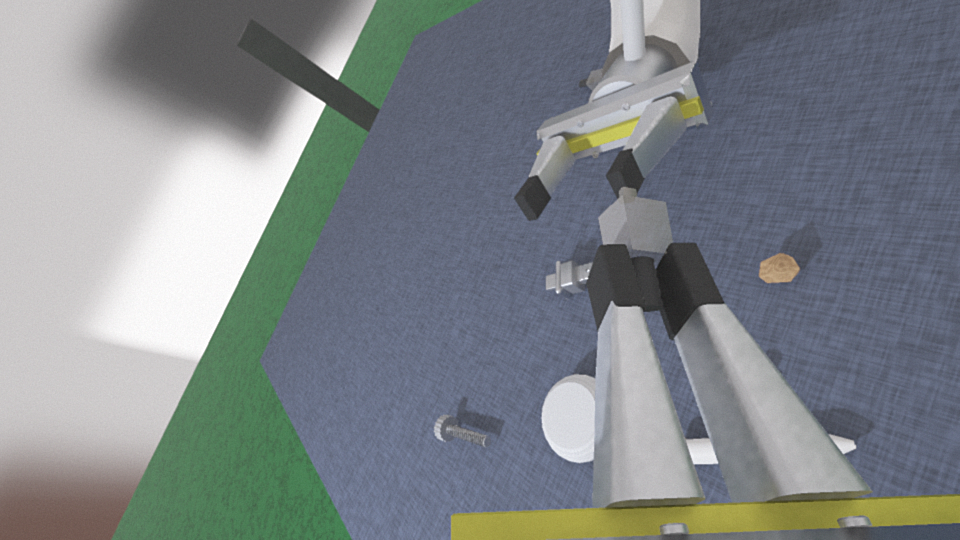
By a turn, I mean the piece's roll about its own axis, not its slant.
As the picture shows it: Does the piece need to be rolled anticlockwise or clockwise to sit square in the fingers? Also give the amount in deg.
Anticlockwise, 16°
